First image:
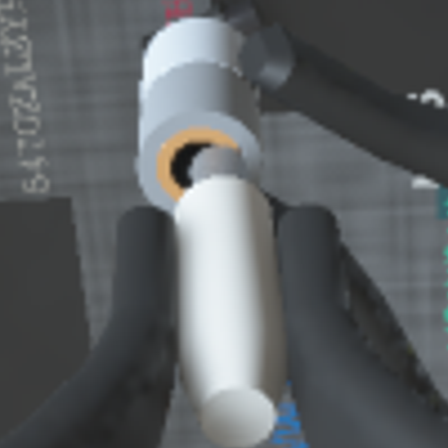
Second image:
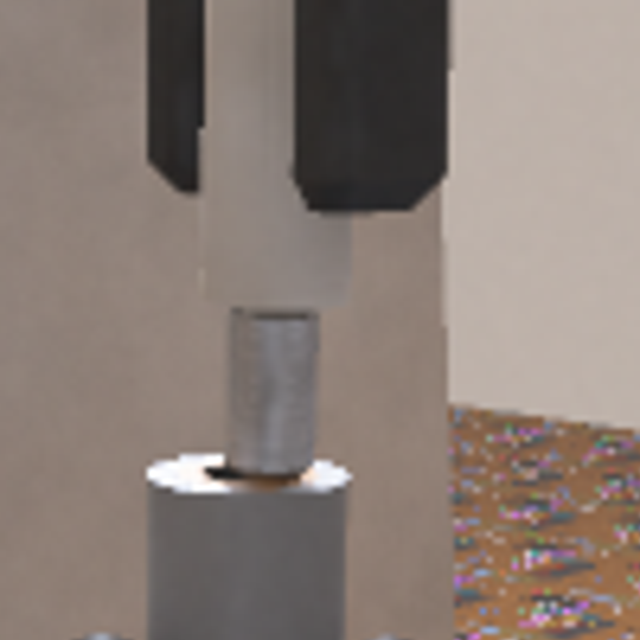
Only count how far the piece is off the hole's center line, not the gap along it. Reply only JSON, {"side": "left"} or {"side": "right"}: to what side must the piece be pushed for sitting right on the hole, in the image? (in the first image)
{"side": "left"}
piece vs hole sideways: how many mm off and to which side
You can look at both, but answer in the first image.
2 mm, right
